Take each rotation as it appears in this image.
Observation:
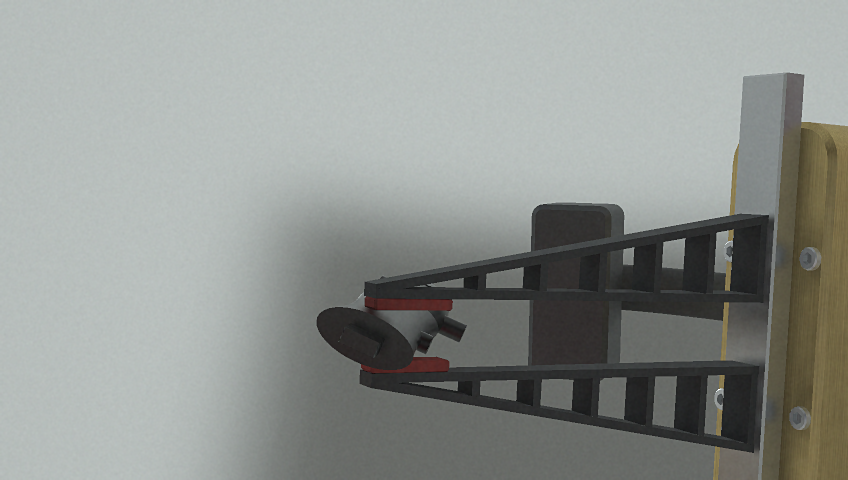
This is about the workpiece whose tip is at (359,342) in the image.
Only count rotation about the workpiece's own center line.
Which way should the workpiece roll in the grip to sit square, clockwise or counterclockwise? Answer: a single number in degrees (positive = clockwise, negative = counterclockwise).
-21
